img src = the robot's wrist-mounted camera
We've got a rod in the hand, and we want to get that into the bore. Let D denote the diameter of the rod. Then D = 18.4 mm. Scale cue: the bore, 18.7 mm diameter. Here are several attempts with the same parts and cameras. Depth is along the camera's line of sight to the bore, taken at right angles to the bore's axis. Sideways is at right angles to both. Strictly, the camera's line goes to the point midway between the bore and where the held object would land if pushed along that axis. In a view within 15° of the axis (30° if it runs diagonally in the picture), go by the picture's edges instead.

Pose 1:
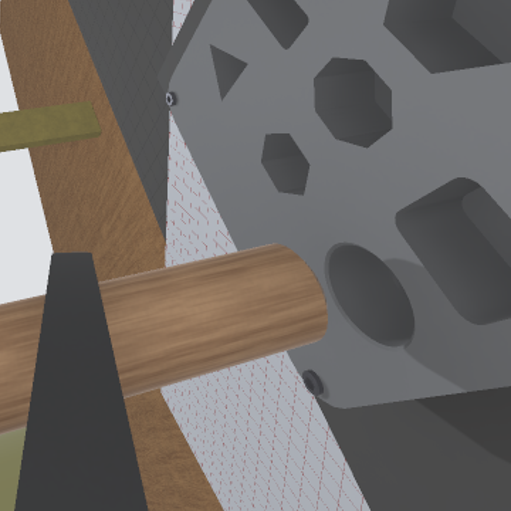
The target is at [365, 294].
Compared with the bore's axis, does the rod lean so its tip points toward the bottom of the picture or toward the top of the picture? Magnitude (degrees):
Down, 1°
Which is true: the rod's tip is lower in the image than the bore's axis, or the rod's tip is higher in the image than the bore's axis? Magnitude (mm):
Higher, 4.0 mm
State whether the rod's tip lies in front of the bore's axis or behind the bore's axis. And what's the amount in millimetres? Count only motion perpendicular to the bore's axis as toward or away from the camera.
Behind, 3.7 mm
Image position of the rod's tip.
[298, 288]
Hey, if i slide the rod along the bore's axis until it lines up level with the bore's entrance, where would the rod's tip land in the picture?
[341, 276]

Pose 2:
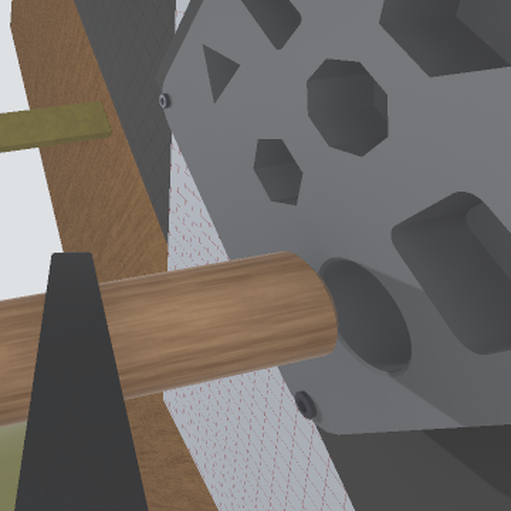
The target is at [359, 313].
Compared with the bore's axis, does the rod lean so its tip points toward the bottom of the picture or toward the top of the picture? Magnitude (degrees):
Down, 2°
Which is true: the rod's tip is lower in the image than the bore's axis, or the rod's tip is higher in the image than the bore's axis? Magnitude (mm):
Higher, 4.3 mm
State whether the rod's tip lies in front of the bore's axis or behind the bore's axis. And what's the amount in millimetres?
Behind, 5.0 mm
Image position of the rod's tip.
[309, 299]
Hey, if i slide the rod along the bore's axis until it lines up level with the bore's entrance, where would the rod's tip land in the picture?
[330, 293]

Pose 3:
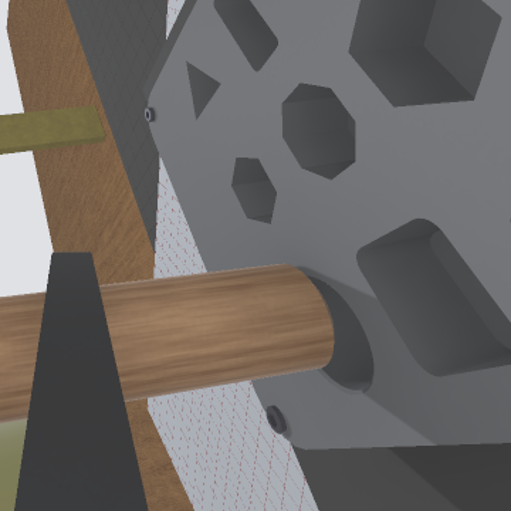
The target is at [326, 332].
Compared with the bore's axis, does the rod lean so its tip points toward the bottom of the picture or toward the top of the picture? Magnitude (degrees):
Down, 4°
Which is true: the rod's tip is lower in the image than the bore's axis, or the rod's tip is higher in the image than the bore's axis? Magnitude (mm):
Higher, 4.0 mm
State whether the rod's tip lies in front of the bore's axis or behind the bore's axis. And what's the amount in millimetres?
Behind, 2.6 mm
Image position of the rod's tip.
[305, 312]
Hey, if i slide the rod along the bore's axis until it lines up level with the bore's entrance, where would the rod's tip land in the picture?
[308, 311]

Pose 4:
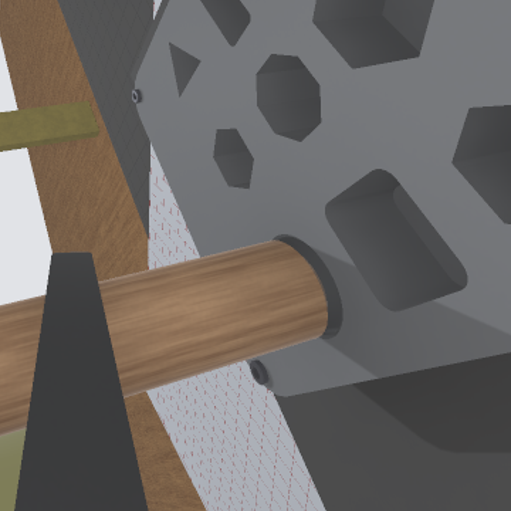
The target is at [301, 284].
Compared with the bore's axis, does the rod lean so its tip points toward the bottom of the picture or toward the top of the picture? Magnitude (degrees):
0°
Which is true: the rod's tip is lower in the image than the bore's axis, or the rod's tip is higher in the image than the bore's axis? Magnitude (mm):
0.0 mm
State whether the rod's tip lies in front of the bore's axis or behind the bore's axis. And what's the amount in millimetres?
0.0 mm
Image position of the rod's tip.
[298, 285]
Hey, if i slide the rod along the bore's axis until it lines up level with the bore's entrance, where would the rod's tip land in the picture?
[301, 284]

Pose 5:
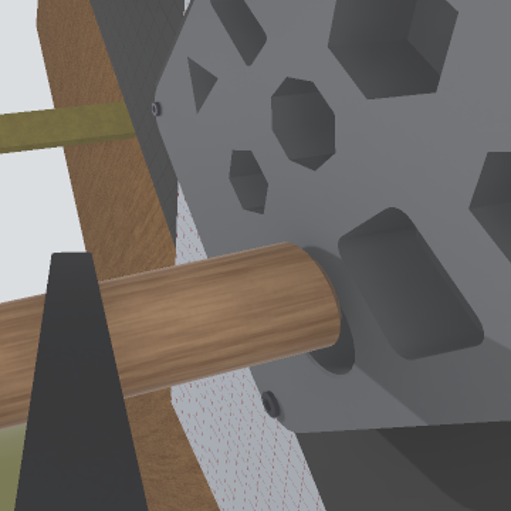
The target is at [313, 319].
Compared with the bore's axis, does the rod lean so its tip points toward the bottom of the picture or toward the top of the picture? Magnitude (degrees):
Up, 2°
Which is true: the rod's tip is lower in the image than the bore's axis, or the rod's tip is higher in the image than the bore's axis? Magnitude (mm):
Higher, 4.8 mm
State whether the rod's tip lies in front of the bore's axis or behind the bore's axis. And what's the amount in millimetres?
In front, 4.6 mm
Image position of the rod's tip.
[312, 289]
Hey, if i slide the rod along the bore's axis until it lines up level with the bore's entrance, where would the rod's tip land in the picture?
[315, 289]

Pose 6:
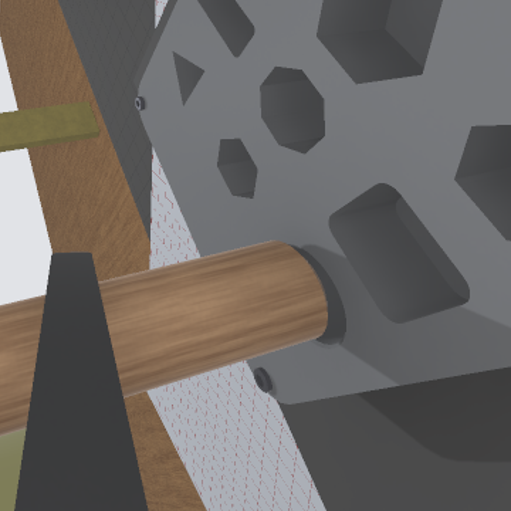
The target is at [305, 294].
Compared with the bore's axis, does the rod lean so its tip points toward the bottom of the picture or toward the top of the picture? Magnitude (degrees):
0°
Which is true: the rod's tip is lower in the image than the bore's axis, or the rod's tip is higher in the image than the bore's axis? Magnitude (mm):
Higher, 1.8 mm
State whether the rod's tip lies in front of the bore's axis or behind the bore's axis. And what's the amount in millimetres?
In front, 2.4 mm
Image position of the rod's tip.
[298, 285]
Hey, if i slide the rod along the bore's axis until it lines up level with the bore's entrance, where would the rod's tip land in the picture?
[307, 282]

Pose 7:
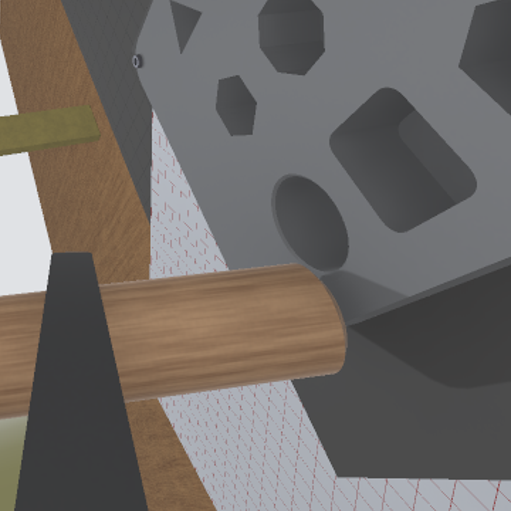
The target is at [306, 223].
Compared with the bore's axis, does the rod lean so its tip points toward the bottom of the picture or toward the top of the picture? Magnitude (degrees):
Down, 7°
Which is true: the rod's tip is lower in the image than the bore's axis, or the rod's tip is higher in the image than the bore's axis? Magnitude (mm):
Lower, 15.6 mm
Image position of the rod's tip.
[319, 314]
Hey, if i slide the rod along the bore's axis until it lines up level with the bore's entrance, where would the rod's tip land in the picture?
[335, 309]

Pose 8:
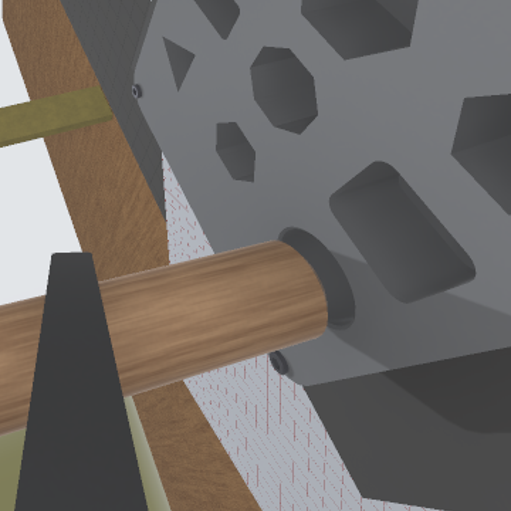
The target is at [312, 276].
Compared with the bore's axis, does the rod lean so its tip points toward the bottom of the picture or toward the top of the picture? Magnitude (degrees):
Down, 4°
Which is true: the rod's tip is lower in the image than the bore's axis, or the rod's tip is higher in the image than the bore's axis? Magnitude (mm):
Lower, 0.6 mm
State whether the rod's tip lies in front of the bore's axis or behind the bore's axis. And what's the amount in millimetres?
Behind, 2.3 mm
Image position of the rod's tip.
[298, 285]
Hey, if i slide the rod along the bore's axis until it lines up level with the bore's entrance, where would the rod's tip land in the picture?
[308, 281]
